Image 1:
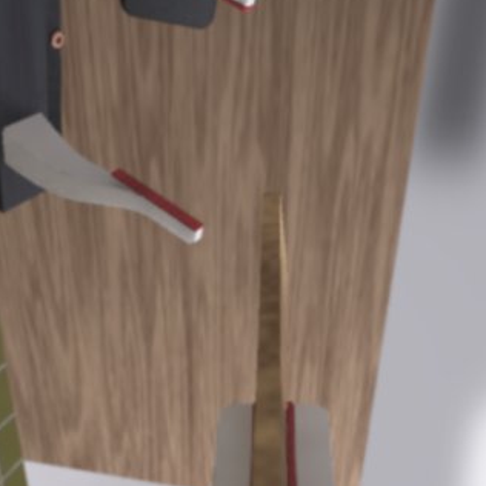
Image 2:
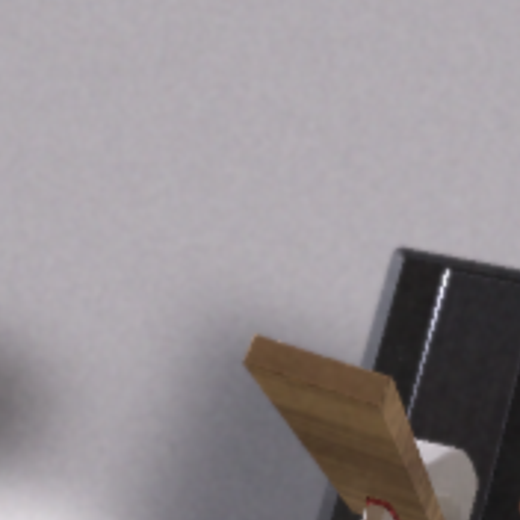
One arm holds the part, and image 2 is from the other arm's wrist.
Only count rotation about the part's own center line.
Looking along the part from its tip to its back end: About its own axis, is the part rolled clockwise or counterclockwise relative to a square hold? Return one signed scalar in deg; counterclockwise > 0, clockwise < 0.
-6
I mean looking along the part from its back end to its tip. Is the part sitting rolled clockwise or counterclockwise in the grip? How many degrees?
counterclockwise, 6°
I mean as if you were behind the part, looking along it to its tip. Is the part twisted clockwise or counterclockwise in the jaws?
counterclockwise
